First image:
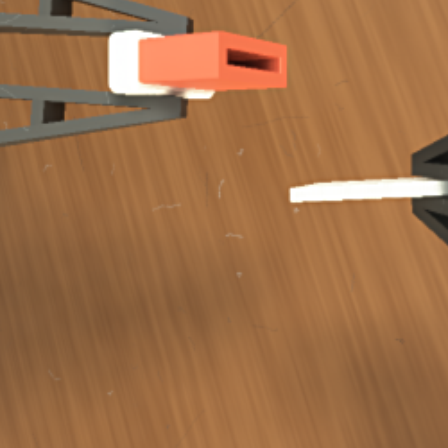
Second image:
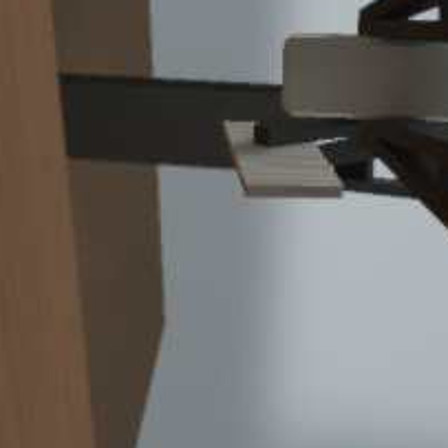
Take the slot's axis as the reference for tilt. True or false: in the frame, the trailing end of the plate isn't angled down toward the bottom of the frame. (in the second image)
True
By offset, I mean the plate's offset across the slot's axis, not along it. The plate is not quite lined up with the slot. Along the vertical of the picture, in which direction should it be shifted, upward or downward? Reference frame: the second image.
Upward
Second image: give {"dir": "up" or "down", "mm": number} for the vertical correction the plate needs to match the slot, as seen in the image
{"dir": "up", "mm": 23.7}
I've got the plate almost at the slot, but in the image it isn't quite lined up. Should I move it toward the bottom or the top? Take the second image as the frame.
top
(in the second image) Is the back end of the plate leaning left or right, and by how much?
Left, 10°
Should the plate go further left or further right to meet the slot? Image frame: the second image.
right
